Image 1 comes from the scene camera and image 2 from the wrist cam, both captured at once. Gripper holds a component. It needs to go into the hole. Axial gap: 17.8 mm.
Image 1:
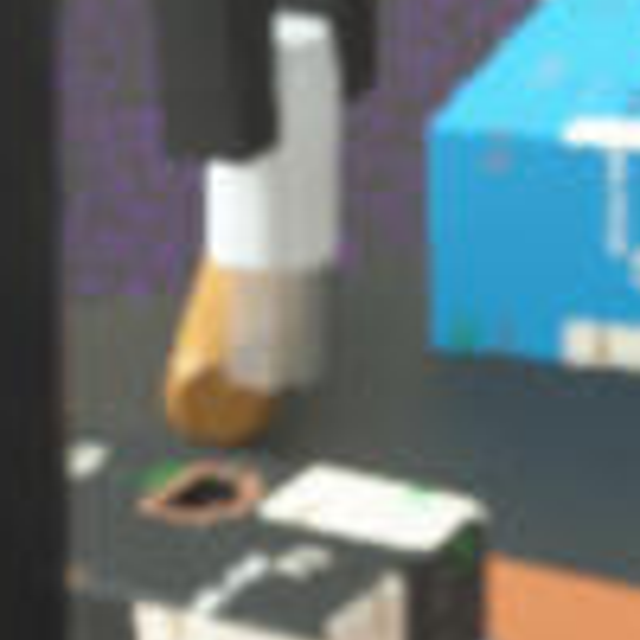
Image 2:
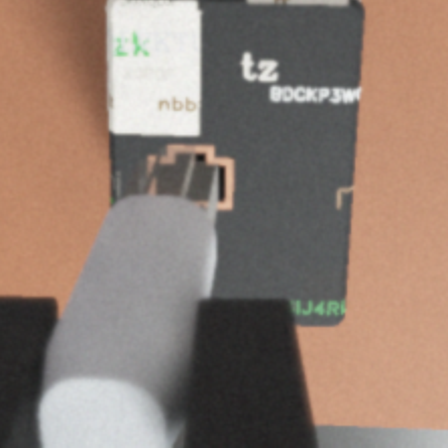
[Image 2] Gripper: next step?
Swing the component's tail end 4.0° right, pivoting on its leading end. Shift the component 2 mm right and 10 mm to the far side. Then guide it straight in.
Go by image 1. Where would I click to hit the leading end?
(272, 374)
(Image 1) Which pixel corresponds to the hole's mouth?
(201, 493)
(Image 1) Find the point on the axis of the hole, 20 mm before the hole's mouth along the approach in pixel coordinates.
(196, 343)
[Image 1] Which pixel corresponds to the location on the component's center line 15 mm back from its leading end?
(274, 256)
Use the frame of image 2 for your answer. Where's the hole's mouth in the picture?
(190, 182)
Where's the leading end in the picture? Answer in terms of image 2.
(178, 180)
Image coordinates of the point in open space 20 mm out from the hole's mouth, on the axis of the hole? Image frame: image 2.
(181, 253)
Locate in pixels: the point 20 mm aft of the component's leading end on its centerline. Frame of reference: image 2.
(152, 266)
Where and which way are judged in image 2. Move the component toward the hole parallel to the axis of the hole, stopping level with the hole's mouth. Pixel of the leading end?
(187, 126)
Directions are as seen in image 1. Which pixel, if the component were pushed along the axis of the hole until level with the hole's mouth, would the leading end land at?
(276, 508)
